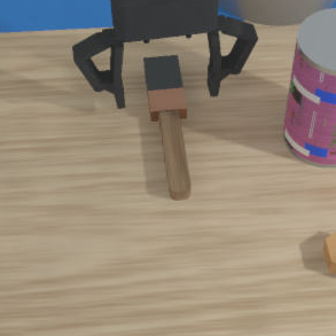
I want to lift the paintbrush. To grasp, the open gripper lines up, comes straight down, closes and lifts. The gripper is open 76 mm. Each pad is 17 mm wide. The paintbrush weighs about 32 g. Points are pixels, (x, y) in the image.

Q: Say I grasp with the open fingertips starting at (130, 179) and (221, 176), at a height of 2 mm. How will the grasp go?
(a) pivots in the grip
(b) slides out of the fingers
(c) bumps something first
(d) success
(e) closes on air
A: d
